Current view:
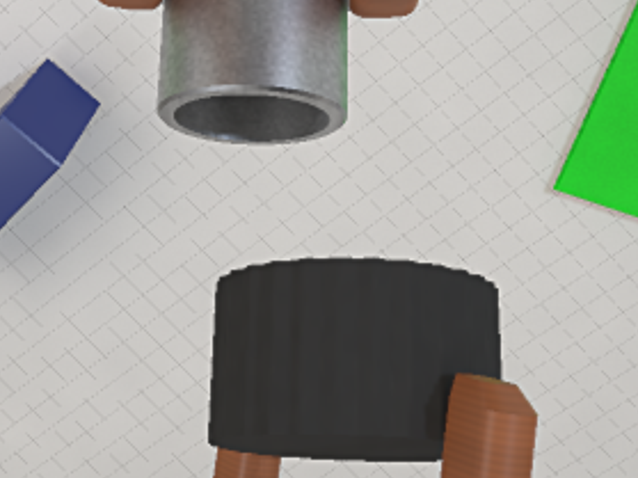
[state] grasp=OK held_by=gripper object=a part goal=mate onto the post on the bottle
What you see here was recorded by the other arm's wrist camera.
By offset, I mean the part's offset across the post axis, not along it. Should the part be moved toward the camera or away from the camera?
away from the camera
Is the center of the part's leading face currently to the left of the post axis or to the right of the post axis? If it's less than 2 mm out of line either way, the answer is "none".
right
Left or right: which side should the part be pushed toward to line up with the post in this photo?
left
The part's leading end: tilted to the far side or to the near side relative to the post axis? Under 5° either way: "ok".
ok
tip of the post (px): (251, 119)
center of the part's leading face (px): (355, 289)
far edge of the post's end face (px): (254, 144)
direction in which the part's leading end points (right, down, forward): [0.04, -0.91, 0.41]
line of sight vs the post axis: 73°
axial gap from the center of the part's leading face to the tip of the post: 20 mm
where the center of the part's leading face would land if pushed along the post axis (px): (355, 98)
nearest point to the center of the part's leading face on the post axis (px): (245, 299)
